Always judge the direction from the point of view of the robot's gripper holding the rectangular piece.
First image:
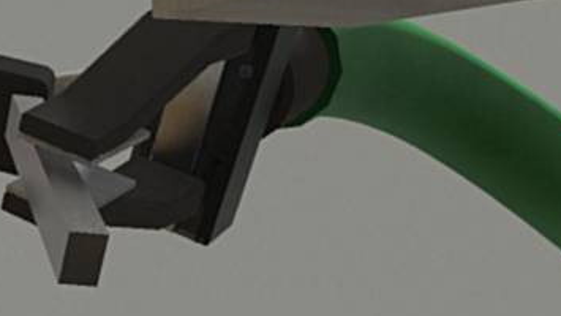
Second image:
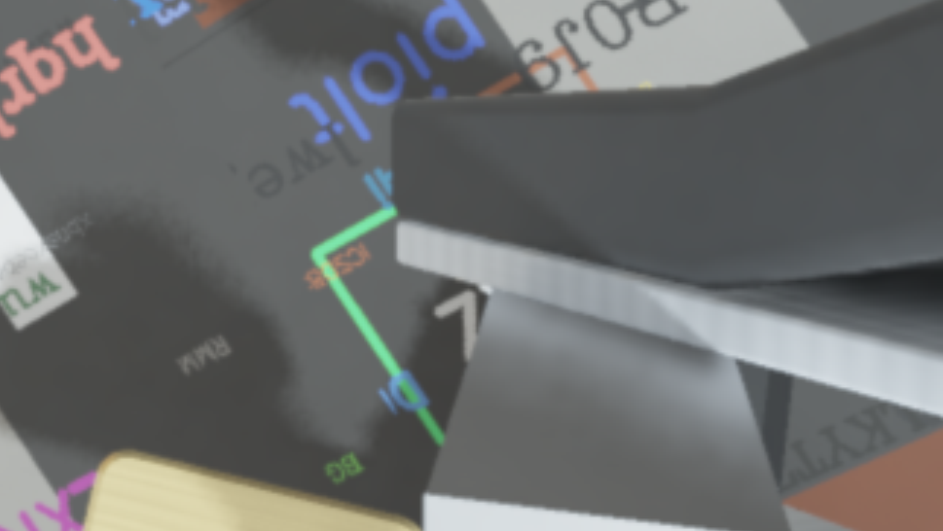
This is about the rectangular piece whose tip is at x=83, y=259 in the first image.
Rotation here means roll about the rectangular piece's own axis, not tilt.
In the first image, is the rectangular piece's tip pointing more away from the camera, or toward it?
Toward
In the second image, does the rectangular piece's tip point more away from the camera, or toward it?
Away
